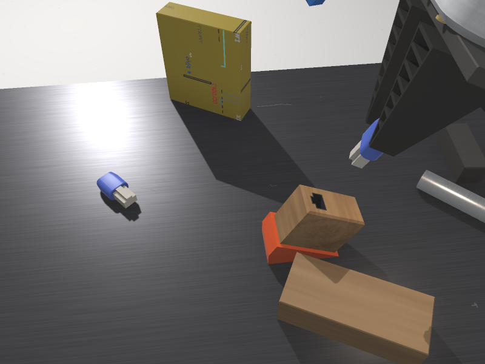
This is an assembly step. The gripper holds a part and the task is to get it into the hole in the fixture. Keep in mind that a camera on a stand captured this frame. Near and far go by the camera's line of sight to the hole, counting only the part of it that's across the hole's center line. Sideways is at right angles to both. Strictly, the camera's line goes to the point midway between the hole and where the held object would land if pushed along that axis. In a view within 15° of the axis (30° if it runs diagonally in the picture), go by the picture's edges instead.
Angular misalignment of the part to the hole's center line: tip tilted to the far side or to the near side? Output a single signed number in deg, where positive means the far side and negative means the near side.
23
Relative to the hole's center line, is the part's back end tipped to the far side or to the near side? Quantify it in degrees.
Near side, 23 deg
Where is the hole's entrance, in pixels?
[319, 201]
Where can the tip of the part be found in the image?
[358, 158]
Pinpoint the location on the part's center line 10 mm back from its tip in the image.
[365, 150]
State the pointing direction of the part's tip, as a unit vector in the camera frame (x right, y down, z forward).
[-0.20, 0.40, 0.89]
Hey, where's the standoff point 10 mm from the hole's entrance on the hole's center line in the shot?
[327, 192]
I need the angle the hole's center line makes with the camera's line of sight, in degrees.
53 deg
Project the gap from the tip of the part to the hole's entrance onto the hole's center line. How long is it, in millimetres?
42.5 mm
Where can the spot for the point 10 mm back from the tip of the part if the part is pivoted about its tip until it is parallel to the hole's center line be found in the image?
[368, 147]
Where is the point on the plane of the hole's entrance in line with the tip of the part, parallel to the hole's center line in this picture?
[319, 201]
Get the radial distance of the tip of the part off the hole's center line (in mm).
0.0 mm
